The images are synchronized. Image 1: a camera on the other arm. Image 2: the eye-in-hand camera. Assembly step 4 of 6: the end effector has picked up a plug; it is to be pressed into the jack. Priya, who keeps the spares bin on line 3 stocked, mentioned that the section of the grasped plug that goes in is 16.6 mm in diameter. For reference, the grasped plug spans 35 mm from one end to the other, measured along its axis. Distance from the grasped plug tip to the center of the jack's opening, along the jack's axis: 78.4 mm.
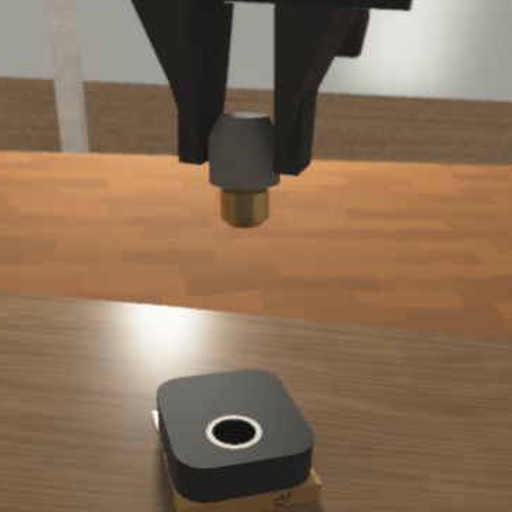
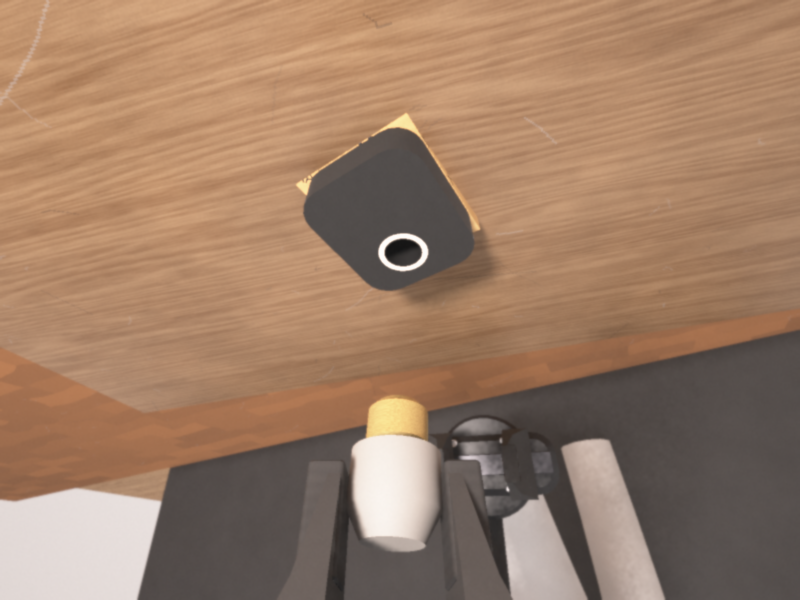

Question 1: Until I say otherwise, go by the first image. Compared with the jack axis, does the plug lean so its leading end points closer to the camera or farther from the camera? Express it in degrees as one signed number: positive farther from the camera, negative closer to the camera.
-1

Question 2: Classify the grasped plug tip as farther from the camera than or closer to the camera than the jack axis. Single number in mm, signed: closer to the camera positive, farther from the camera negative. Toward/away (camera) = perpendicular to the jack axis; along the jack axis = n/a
-12

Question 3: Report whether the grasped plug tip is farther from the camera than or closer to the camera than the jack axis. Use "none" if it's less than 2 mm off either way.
farther

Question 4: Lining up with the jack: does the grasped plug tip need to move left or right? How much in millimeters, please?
left, 2 mm

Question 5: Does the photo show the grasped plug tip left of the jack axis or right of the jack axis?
right

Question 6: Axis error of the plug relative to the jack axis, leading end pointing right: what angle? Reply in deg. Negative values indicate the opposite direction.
2

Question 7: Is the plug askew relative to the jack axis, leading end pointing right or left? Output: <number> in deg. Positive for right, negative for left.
2
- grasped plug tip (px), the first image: (244, 223)
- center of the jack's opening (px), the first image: (234, 431)
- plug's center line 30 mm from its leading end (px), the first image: (244, 130)
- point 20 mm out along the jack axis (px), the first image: (235, 387)
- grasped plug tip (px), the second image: (398, 405)
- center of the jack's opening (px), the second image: (403, 252)
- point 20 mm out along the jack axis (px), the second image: (403, 286)
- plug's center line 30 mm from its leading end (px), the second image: (393, 521)
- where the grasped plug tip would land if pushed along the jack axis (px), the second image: (399, 231)
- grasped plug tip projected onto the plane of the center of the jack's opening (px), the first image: (239, 413)

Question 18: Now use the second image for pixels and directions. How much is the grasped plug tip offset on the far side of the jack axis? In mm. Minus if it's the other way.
-12

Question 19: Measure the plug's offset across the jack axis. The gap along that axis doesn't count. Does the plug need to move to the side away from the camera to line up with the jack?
Yes
